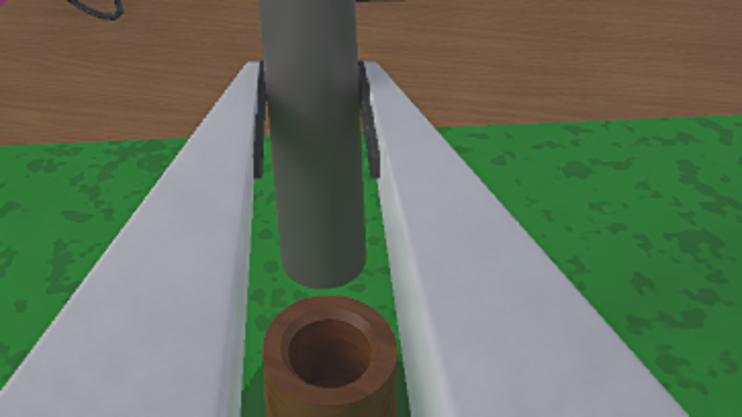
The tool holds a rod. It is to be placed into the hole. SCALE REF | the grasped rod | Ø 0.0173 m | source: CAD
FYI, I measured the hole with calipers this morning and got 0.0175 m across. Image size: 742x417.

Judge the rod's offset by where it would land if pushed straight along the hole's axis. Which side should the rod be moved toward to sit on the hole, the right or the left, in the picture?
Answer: right
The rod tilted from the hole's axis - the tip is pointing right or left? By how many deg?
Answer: 2° right
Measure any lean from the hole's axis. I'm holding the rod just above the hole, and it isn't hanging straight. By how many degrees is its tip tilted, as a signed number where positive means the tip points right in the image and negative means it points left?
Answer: 2°
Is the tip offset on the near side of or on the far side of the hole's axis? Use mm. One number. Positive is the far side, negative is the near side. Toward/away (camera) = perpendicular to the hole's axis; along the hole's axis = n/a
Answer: 0
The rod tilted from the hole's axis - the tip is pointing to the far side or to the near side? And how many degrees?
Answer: 2° to the far side
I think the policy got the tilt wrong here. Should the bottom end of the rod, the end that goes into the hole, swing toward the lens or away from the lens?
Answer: toward
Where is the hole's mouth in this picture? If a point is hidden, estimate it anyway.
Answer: (329, 345)
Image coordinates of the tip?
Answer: (324, 262)
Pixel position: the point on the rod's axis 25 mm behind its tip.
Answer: (317, 158)
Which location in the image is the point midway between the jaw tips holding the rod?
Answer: (311, 70)
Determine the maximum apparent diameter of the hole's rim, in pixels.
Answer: 83
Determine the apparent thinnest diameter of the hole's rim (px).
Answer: 68
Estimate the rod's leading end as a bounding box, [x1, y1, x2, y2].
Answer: [289, 237, 358, 289]
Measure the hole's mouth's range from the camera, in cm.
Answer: 19.8 cm
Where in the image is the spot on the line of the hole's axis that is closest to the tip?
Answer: (327, 261)
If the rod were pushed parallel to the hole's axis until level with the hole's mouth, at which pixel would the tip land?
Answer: (326, 347)
